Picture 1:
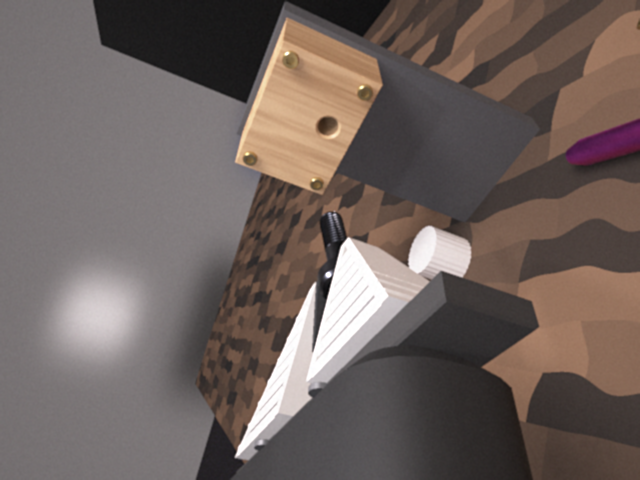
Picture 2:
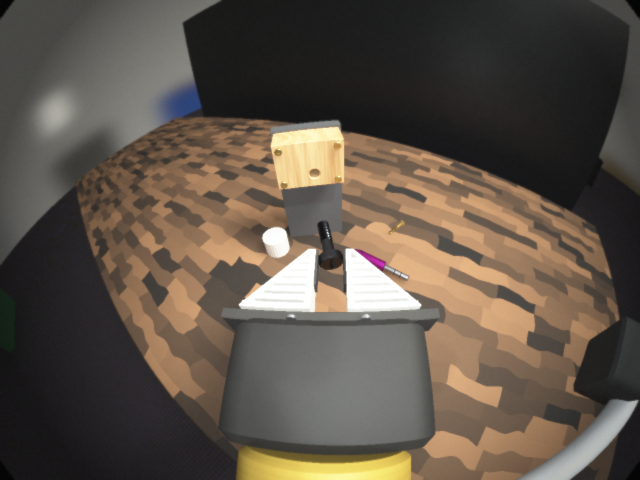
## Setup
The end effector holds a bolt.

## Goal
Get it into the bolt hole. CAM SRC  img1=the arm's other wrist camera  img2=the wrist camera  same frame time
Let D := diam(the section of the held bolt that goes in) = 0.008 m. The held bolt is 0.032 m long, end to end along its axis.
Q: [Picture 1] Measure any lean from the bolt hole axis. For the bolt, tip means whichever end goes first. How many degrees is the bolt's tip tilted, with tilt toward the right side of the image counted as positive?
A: -7°
